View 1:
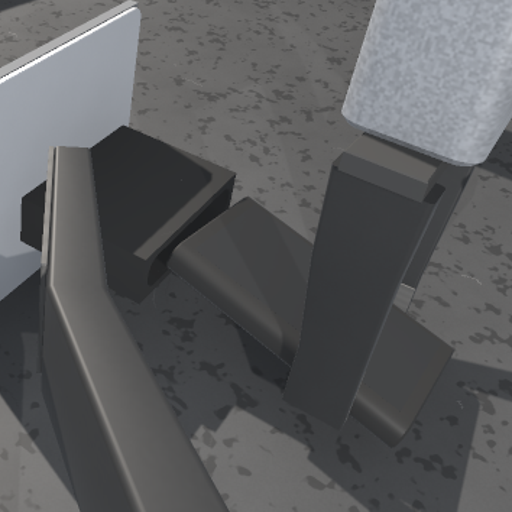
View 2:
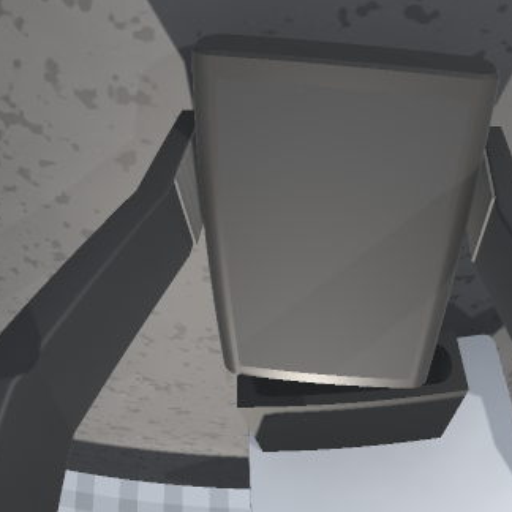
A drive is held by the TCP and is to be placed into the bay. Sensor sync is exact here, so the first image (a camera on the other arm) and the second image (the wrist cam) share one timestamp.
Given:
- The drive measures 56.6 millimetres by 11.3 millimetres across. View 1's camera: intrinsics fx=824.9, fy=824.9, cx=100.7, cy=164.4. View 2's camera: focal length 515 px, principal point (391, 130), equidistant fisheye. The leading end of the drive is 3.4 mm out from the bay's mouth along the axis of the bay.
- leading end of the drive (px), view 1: (208, 228)
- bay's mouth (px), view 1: (190, 234)
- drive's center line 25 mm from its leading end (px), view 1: (264, 271)
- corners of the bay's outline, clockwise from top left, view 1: (150, 262), (231, 183), (225, 211), (145, 292)
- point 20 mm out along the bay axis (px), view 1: (240, 258)
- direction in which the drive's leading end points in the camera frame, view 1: [-0.74, -0.58, 0.35]
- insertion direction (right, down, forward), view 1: [-0.82, -0.37, 0.43]
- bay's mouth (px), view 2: (351, 371)
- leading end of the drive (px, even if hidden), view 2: (325, 368)
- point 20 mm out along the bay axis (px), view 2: (352, 341)
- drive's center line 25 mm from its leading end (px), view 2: (328, 309)
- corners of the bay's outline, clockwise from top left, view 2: (248, 354), (446, 341), (455, 381), (248, 396)
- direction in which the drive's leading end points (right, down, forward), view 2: [-0.11, 0.89, 0.45]
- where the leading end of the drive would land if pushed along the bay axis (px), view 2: (325, 373)
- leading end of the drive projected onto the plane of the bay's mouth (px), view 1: (200, 224)
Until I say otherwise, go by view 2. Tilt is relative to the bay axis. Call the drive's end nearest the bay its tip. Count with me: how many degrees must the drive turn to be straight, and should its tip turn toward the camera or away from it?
13 degrees, away from the camera.
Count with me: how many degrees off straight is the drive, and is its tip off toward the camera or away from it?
13 degrees, toward the camera.
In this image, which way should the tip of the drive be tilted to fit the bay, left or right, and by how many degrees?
Right, 3 degrees
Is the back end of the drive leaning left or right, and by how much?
Right, 3°
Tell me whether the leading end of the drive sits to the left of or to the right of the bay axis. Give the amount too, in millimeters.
left, 7.3 mm
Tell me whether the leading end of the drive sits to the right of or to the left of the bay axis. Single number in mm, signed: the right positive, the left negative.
-7.3
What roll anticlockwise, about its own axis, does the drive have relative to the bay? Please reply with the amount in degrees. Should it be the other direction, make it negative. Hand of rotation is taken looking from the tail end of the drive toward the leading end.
-8
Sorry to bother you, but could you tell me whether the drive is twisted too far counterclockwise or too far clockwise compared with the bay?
Clockwise
